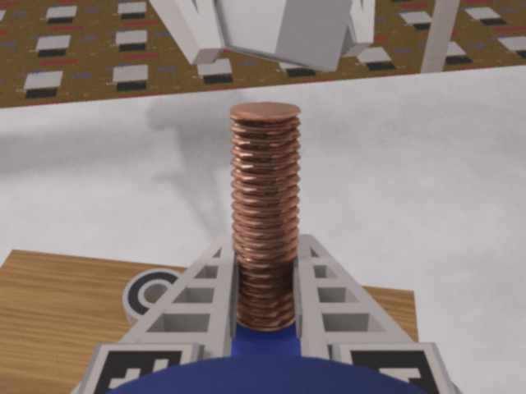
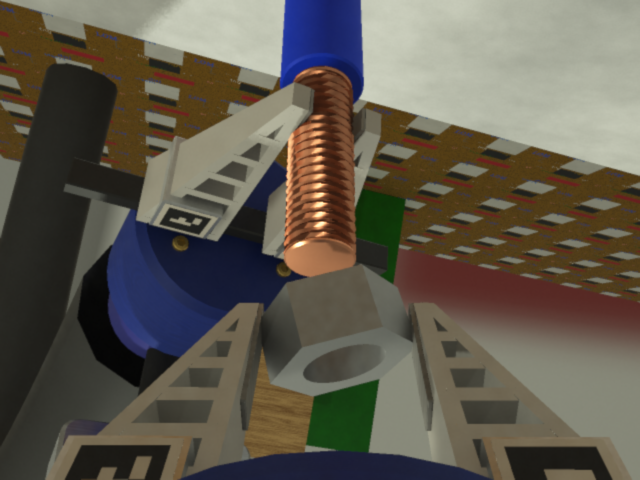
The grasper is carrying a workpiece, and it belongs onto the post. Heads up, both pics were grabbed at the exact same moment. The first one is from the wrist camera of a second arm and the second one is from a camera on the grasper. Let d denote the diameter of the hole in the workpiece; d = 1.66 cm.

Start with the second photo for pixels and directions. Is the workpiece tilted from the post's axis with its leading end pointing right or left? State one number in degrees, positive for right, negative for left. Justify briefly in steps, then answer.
Leading end at [327, 303]
10 mm back along its center line: [340, 347]
If it were straight, that would be at [327, 349]
The difference has a component of 12.7 px right
At about 5.1 px/mm, that's 12.7 / 5.1 = 2.5 mm
Its rear end leans asin(2.5 / 10) = 14° that way, so its leading end points left
Answer: -14

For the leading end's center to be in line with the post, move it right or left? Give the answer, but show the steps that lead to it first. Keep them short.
Leading end at [327, 303], post at [319, 260]
Gap along the axis ≈ 10.2 mm
Pushed straight on, it lands at [327, 260]
Its miss has a component of 7.8 px right
Scale that way ≈ 4.7 px/mm
Offset = 7.8 / 4.7 = 1.7 mm
Answer: left
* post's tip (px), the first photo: [265, 107]
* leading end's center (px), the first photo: [272, 58]
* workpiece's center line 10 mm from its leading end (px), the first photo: [282, 9]
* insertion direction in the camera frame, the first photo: [0.00, 0.94, 0.33]
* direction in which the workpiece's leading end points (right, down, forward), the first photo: [-0.22, 0.95, 0.21]
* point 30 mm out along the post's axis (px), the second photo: [318, 397]
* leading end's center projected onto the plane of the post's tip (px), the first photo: [271, 106]
